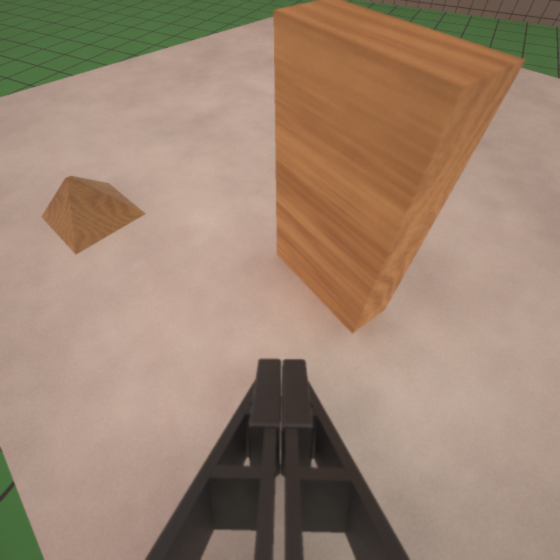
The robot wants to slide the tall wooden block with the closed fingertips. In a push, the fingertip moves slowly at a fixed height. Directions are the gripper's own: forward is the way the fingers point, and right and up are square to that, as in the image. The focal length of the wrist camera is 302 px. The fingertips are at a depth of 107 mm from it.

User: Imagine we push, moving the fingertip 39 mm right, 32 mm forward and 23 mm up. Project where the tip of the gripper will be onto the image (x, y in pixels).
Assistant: (373, 289)

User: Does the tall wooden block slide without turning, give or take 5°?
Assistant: No.

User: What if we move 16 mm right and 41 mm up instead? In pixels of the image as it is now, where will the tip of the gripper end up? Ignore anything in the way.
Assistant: (336, 269)

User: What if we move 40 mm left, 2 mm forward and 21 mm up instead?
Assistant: (164, 322)

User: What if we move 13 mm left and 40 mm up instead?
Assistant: (242, 271)

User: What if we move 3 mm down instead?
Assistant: (281, 387)
